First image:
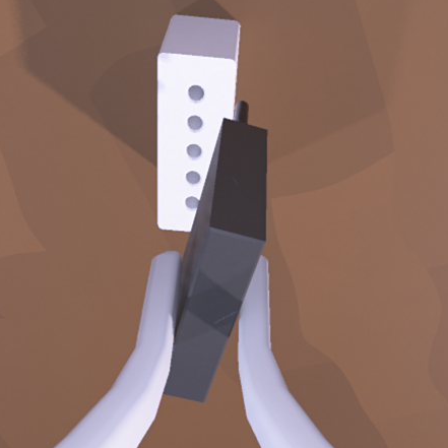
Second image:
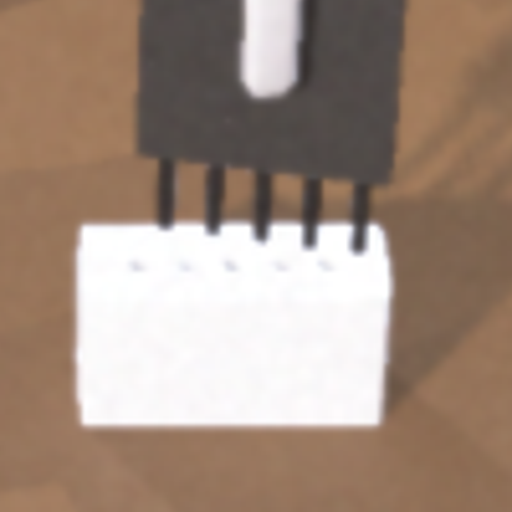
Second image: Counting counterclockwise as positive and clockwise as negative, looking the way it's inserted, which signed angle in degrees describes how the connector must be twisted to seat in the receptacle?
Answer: 11.6°

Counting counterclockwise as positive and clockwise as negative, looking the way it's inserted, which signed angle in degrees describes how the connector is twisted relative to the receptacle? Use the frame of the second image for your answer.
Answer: -11.6°

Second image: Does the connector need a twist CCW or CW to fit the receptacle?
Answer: It needs an 11.6° twist CCW.

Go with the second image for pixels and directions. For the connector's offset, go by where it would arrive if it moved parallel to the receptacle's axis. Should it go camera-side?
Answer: No.

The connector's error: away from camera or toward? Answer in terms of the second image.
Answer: Toward the camera.

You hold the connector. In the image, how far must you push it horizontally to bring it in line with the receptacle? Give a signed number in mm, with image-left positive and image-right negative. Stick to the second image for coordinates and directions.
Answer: +2.7 mm

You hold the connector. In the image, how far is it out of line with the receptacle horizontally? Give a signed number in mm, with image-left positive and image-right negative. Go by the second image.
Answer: -2.7 mm

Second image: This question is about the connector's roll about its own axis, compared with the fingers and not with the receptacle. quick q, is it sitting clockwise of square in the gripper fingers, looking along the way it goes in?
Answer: yes

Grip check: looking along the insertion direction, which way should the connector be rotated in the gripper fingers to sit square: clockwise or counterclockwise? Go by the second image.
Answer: Counterclockwise
